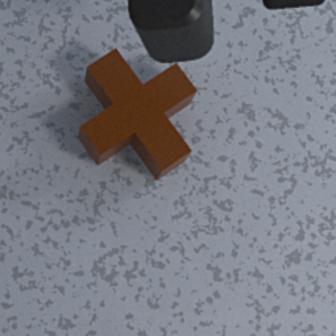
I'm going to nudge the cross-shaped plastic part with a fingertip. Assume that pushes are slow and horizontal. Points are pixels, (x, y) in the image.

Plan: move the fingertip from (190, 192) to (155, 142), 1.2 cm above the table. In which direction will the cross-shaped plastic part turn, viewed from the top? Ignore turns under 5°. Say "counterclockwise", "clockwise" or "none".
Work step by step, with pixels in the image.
In the image, it goes mostly up.
The center of mass is at (136, 114).
The push's line passes through the center of mass.
Pushing up, through the center of mass, slides it with almost no turn.
Answer: none
